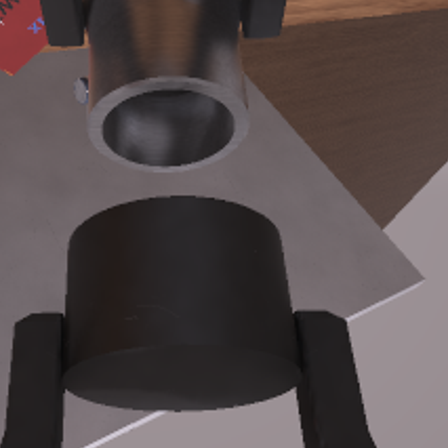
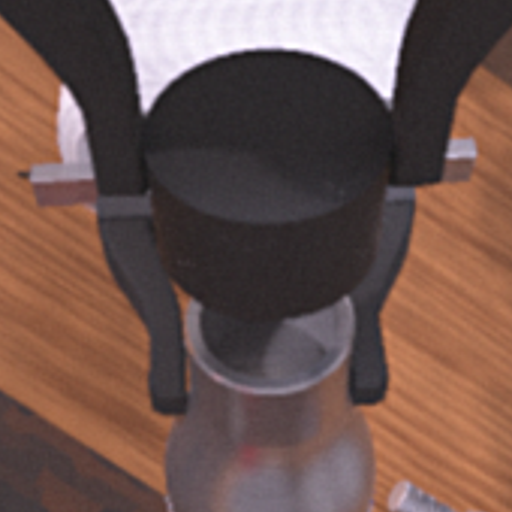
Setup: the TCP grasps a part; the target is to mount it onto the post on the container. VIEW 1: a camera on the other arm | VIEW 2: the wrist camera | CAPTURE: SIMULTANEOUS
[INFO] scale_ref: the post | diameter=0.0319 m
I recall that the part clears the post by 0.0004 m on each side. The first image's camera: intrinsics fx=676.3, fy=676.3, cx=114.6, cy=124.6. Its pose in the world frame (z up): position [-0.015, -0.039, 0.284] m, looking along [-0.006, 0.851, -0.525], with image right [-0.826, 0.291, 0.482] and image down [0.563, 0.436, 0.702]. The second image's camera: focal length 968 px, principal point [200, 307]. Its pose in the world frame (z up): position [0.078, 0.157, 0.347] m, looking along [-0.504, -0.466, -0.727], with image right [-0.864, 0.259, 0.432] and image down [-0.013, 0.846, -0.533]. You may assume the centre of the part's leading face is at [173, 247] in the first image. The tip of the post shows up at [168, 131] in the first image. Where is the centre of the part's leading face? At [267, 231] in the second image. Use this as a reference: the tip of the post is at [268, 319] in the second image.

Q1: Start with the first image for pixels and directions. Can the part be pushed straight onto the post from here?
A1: Yes. It's lined up and straight, so push it straight on.
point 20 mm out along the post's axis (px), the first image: [172, 221]
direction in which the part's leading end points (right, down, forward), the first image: [0.00, -0.81, 0.59]
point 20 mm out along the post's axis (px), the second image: [268, 249]
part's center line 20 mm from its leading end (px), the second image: [267, 143]
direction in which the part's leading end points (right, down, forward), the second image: [0.06, 0.60, 0.80]
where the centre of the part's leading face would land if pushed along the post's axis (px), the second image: [268, 320]
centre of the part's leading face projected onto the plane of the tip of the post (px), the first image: [167, 131]
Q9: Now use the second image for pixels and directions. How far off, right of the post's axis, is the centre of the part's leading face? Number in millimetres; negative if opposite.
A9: -0.1
